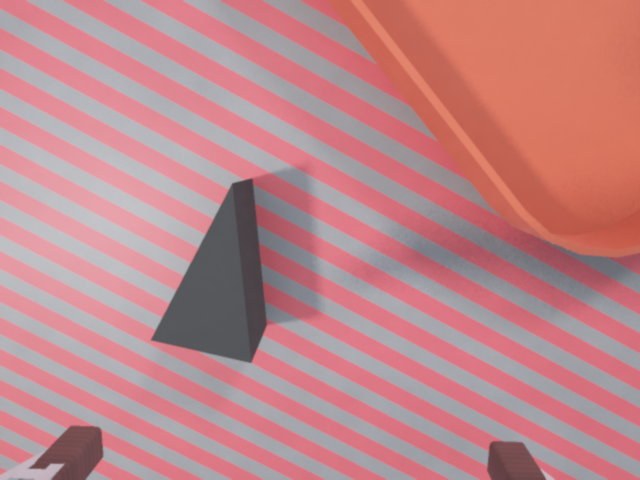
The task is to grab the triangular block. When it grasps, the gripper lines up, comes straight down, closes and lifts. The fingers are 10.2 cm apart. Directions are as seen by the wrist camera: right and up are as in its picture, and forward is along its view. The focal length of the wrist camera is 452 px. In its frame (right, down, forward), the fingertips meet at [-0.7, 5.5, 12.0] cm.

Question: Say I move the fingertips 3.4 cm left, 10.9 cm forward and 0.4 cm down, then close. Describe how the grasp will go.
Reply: The fingers miss it, and close on air.

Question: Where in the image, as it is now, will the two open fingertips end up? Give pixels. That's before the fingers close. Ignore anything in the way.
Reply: [138, 354] and [338, 361]

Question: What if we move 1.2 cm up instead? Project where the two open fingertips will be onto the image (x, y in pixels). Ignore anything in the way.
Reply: [103, 396] and [487, 410]

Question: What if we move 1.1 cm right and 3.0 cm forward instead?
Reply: [180, 402] and [488, 412]
